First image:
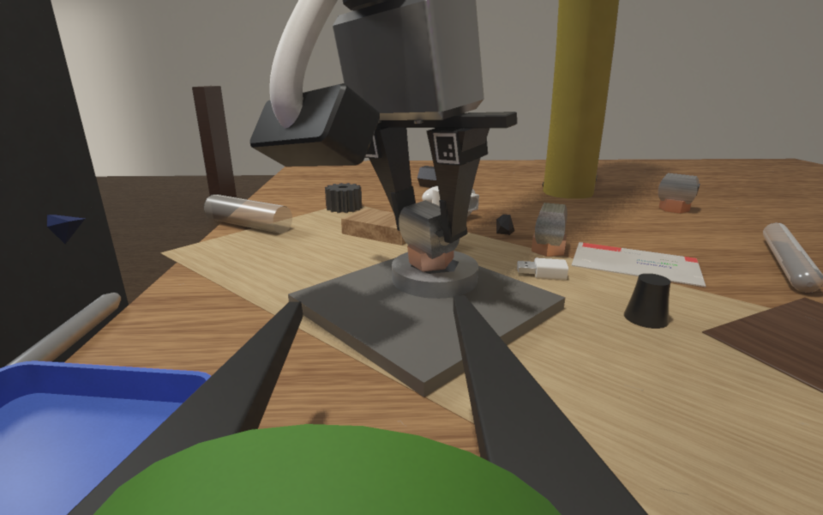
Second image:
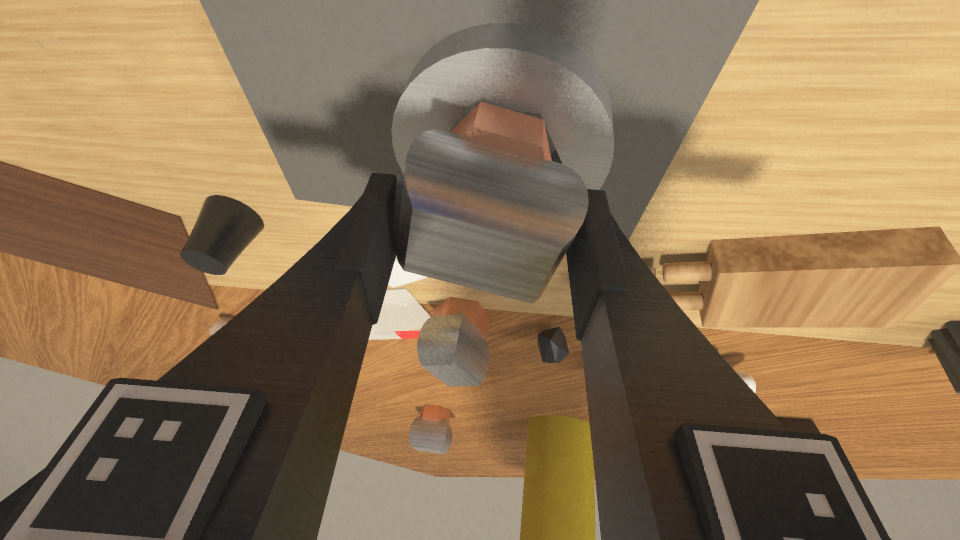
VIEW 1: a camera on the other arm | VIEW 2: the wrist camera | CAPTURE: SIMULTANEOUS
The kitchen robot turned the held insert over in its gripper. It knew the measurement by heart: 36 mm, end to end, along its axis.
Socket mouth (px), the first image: [435, 263]
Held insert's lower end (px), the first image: [431, 261]
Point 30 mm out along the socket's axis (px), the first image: [436, 219]
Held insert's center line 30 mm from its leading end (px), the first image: [427, 217]
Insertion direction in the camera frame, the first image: [0.00, 0.93, 0.37]
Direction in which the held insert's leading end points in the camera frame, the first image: [0.10, 0.88, 0.46]
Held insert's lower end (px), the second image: [498, 155]
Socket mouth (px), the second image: [499, 158]
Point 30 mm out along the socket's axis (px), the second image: [483, 252]
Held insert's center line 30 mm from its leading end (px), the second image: [481, 239]
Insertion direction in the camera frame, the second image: [0.14, -0.81, 0.57]
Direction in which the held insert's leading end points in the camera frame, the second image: [0.14, -0.72, 0.68]
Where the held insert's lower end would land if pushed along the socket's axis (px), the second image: [499, 148]
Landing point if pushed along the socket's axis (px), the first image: [431, 265]

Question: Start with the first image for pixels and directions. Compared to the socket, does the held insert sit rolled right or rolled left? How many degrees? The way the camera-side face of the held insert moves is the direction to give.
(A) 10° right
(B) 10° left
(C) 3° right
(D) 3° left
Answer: B

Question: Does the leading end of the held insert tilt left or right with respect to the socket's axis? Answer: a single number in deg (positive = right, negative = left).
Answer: 6

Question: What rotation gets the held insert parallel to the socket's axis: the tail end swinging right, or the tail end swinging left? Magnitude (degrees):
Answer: Right, 6°

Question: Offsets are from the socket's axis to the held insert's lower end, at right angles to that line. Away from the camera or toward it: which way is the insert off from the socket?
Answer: toward

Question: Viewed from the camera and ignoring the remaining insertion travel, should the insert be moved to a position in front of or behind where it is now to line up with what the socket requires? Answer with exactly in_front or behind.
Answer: behind

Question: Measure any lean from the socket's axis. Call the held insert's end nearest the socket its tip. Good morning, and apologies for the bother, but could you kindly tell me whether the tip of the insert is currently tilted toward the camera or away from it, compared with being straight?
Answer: Away

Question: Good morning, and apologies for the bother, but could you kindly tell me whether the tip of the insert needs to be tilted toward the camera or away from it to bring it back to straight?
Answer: Toward
